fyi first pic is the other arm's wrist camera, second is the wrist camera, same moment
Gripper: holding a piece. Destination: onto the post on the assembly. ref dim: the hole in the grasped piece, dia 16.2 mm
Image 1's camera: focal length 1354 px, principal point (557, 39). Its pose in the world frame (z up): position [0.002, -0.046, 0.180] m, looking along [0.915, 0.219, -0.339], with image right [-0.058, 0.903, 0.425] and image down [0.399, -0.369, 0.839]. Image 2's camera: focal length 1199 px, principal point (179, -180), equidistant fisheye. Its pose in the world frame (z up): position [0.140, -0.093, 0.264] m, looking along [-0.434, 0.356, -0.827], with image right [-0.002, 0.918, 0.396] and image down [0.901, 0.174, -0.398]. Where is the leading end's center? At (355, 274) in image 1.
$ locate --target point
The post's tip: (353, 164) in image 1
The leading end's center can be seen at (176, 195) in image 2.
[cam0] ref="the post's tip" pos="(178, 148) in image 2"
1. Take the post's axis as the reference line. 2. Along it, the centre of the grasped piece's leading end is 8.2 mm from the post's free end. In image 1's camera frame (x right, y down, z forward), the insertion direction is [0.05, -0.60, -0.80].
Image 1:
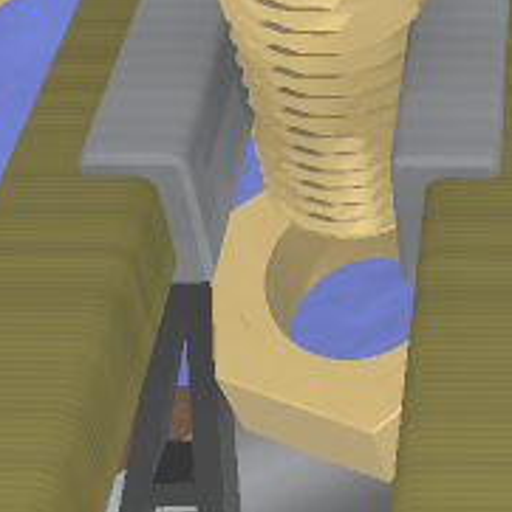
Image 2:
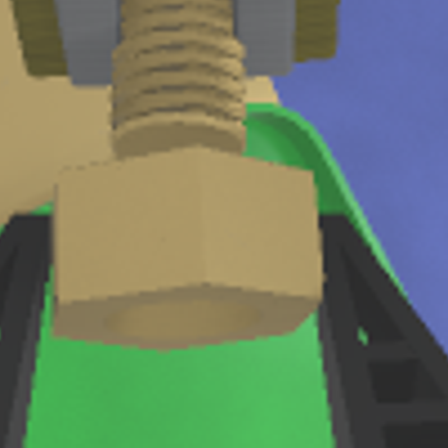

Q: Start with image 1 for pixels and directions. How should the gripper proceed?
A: Tilt the piece's back end 3° left, pivoting on its leading end. Shift the piece 1.3 mm right and 6.4 mm farther from the camera. Then push it straight on.
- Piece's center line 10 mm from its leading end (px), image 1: (368, 318)
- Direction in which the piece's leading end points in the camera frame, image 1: [0.00, -0.57, -0.82]
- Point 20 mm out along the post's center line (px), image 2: (178, 319)
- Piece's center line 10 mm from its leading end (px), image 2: (181, 287)
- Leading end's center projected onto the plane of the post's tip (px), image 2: (176, 124)
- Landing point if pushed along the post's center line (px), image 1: (348, 229)
